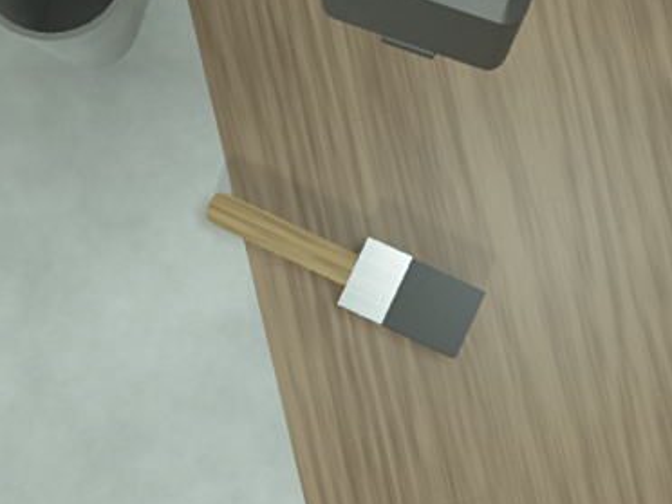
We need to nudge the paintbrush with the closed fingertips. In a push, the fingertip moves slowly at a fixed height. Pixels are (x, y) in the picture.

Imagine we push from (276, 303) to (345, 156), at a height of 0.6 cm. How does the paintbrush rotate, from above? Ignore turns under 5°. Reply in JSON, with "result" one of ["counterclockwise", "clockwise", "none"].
{"result": "clockwise"}

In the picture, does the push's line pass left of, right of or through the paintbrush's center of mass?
Left of it

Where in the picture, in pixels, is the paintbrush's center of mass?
(359, 274)

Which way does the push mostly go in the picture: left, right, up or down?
up
